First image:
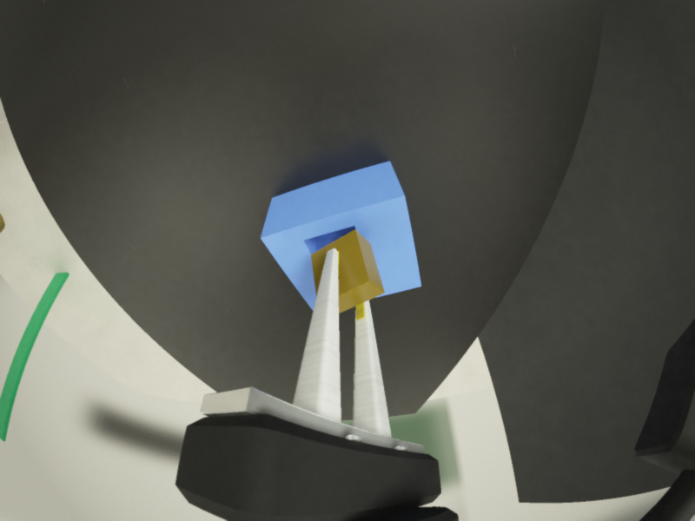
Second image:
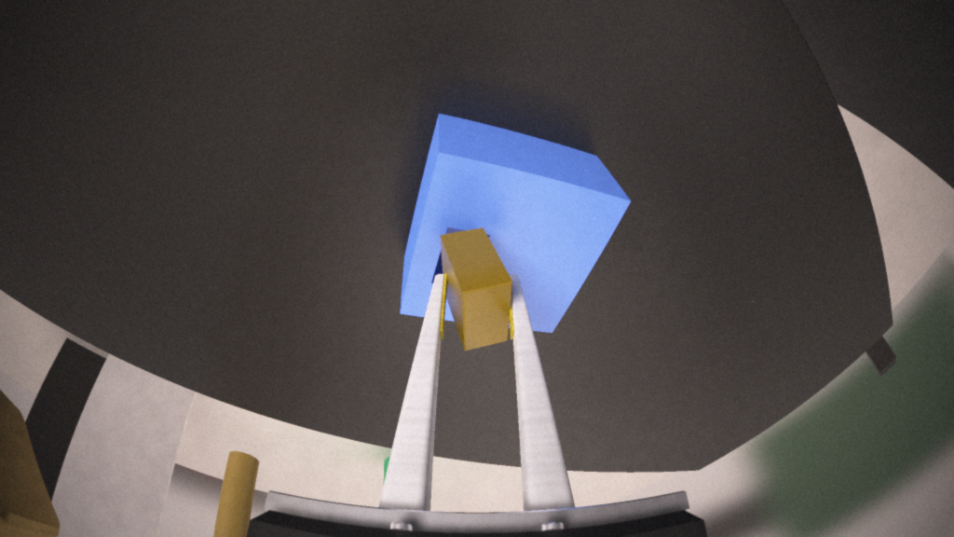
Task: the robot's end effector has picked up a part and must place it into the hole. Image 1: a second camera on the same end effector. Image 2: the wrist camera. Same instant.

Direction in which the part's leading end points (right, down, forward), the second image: [-0.29, -0.62, 0.73]
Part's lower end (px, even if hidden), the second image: (462, 261)

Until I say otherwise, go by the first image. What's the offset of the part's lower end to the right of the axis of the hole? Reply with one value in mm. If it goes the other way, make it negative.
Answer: 4.1
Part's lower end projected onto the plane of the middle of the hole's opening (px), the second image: (461, 252)
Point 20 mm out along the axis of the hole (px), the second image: (461, 292)
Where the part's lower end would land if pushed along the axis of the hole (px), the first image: (340, 242)
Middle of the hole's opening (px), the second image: (459, 260)

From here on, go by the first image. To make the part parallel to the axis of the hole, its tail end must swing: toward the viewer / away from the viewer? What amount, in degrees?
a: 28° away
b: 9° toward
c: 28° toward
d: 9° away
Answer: b
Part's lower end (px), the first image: (340, 248)

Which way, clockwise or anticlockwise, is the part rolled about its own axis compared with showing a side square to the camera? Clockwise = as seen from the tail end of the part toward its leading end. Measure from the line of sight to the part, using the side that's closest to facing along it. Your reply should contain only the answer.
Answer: Anticlockwise

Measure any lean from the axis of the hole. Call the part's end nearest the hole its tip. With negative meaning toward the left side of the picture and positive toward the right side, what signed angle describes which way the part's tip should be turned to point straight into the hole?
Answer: +7°

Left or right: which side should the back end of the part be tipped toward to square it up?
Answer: Left
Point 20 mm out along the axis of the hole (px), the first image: (334, 268)

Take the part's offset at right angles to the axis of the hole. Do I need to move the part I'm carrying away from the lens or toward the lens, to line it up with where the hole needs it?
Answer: I need to move it away from the lens.
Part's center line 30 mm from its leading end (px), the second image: (483, 311)
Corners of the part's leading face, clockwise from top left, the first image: (311, 253), (354, 229), (369, 243), (328, 264)

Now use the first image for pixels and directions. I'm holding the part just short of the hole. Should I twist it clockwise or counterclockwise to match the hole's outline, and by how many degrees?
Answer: Clockwise, 16 degrees.

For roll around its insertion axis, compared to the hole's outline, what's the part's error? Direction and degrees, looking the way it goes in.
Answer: Counterclockwise 16°
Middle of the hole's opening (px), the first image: (333, 243)

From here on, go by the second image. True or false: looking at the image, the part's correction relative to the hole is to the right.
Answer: False
